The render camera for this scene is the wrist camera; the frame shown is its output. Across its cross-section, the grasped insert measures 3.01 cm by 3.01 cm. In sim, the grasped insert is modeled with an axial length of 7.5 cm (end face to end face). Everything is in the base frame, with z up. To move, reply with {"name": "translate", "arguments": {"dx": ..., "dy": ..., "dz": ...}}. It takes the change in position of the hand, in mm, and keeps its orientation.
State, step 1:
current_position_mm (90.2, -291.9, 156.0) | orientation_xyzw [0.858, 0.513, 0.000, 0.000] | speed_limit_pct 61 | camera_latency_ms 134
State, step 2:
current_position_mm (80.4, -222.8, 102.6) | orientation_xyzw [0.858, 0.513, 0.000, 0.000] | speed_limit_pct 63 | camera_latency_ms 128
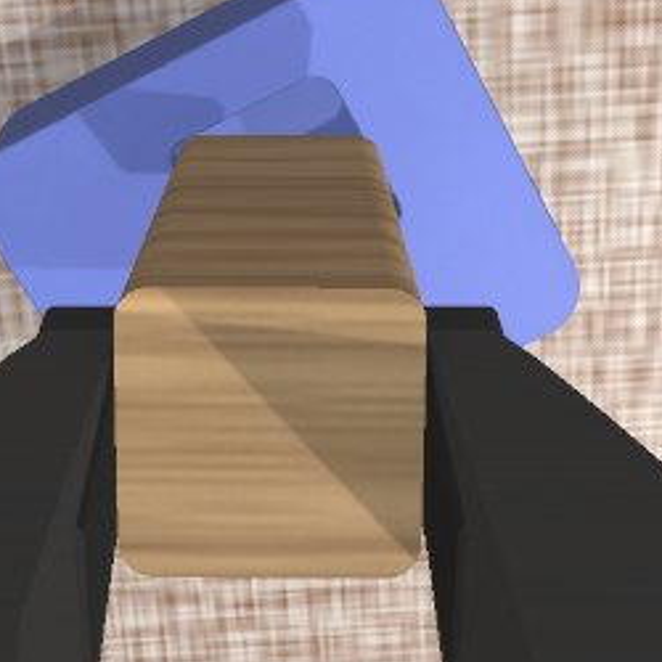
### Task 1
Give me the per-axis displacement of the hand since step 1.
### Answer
(-9.8, 69.1, -53.4)
